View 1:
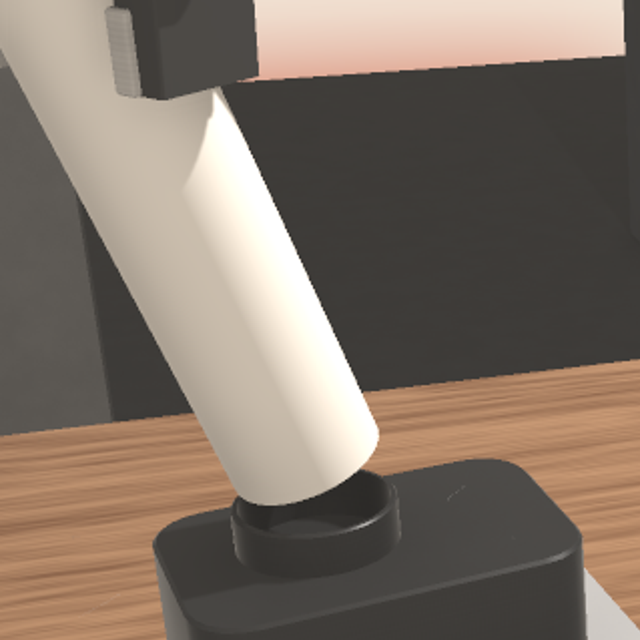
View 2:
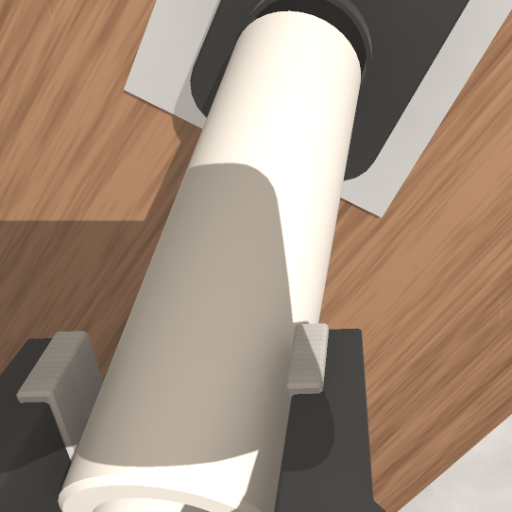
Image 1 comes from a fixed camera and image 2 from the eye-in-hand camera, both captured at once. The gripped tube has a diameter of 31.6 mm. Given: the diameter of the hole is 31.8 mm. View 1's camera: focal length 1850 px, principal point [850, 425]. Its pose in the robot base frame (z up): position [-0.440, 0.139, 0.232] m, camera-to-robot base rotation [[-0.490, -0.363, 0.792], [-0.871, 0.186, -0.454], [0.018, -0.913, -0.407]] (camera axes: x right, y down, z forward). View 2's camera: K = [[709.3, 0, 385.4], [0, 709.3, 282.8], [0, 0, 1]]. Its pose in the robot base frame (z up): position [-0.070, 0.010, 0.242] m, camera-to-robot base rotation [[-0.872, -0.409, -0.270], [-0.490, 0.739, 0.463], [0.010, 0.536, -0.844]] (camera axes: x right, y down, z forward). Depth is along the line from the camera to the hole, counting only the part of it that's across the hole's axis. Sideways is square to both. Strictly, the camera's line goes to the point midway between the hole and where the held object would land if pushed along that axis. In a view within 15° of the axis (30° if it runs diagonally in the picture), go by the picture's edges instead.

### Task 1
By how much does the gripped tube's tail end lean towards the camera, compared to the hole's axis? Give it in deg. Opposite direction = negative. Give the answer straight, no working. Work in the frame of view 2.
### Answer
-18
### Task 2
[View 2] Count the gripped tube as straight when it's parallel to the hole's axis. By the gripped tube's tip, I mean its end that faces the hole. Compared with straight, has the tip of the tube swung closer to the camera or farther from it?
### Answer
closer
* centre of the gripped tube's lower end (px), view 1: [306, 456]
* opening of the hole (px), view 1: [314, 499]
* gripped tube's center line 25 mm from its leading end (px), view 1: [259, 361]
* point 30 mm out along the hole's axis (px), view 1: [299, 369]
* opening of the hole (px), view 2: [305, 60]
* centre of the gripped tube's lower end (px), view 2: [297, 70]
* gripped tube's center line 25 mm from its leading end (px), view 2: [279, 134]
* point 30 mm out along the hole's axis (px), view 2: [293, 96]
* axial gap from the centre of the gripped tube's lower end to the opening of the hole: 9.9 mm
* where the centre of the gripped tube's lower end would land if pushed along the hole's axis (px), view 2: [301, 60]
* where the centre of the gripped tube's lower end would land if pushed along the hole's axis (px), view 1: [311, 498]
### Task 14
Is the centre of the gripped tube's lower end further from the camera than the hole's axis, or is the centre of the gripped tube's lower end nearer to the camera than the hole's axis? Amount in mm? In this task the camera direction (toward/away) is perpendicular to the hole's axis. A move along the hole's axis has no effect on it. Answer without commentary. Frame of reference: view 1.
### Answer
0.8 mm further
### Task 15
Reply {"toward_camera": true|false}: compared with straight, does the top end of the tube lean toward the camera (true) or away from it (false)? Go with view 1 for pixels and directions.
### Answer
{"toward_camera": true}
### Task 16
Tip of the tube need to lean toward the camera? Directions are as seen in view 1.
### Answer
Yes
